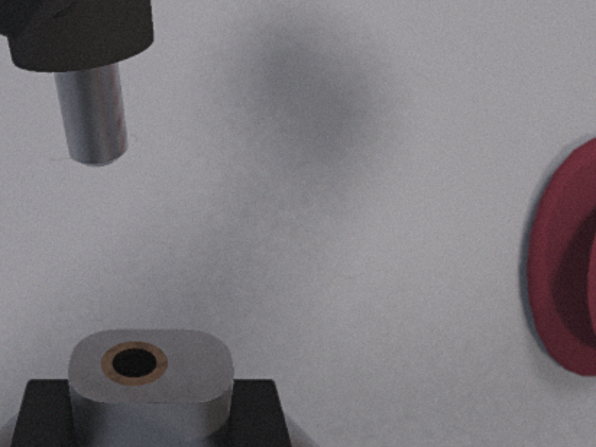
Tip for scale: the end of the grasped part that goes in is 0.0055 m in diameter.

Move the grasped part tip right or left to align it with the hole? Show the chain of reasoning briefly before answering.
Tip at x=99, y=156, hole at x=134, y=362
Gap along the axis ≈ 28.7 mm
Pushed straight in, it lands at x=112, y=384
Its miss has a component of 23.2 px left
Scale that way ≈ 8.11 px/mm
Offset = 23.2 / 8.11 = 2.9 mm
Answer: Right
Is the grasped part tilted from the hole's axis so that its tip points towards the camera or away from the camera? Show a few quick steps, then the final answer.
If it were straight, the grasped part would be seen about 69° from end-on
It's seen about 60° from end-on
Its tail end leans 69 - 60 = 9° towards the camera, so its tip points away from the camera
Answer: Away
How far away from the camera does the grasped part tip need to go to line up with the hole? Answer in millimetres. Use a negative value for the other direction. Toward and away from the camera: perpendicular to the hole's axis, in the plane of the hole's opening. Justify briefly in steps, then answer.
Tip at x=99, y=156, hole at x=134, y=362
Gap along the axis ≈ 28.7 mm
Pushed straight in, it lands at x=112, y=384
Its miss has a component of 20.7 px towards the camera
Scale that way ≈ 5.49 px/mm
Offset = 20.7 / 5.49 = 3.8 mm
Answer: 3.8
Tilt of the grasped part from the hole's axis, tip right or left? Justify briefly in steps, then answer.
Tip at x=99, y=156
10 mm back along its center line: x=84, y=56
If it were straight, that would be at x=95, y=50
The difference has a component of 11.2 px left
At about 11.88 px/mm, that's 11.2 / 11.88 = 0.9 mm
Its tail end leans asin(0.9 / 10) = 5° that way, so its tip points right
Answer: Right
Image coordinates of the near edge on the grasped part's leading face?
x=100, y=166
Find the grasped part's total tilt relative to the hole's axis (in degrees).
11°
